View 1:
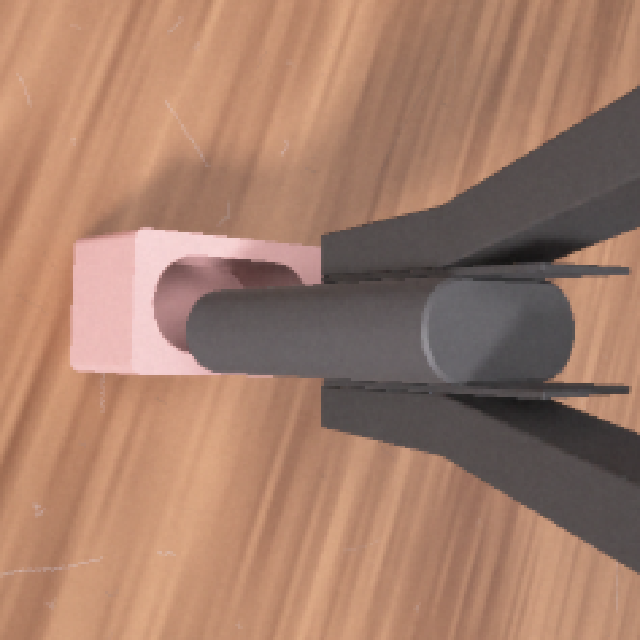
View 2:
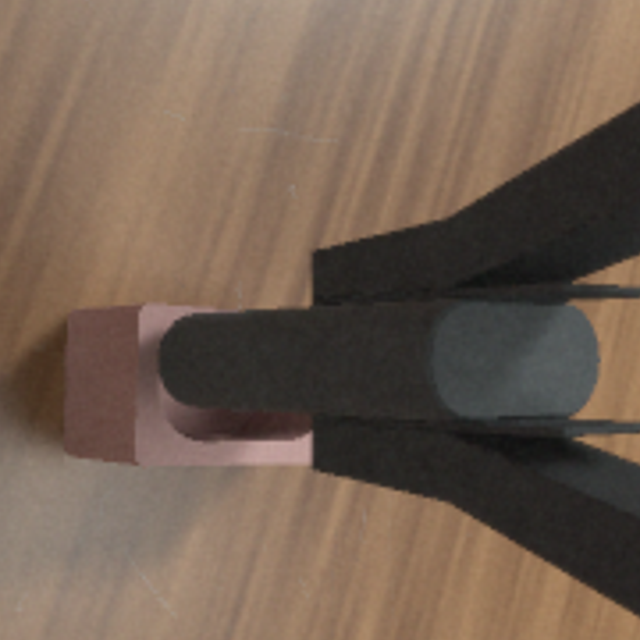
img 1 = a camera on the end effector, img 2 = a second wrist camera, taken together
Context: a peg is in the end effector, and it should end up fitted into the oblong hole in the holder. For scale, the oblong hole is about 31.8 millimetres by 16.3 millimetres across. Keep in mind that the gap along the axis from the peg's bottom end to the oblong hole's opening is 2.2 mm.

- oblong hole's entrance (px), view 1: (236, 306)
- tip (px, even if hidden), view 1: (258, 331)
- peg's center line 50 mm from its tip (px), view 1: (476, 330)
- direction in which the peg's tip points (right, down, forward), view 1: [-0.63, 0.01, 0.78]
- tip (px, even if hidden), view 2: (240, 360)
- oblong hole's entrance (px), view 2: (248, 387)
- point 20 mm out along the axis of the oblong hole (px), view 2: (332, 390)
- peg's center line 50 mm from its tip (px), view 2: (487, 360)
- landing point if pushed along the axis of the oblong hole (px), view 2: (231, 360)
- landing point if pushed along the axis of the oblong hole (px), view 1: (251, 331)
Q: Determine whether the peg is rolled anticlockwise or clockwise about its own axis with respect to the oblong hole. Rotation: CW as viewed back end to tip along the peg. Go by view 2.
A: anticlockwise
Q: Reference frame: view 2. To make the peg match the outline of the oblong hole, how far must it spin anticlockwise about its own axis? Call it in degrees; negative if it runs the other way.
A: -2
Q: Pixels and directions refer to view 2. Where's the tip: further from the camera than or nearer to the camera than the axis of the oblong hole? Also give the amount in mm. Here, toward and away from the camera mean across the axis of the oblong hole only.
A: nearer, 3.2 mm
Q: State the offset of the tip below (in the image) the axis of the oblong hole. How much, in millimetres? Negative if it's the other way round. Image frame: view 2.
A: -4.1
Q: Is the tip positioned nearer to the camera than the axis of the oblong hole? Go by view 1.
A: no
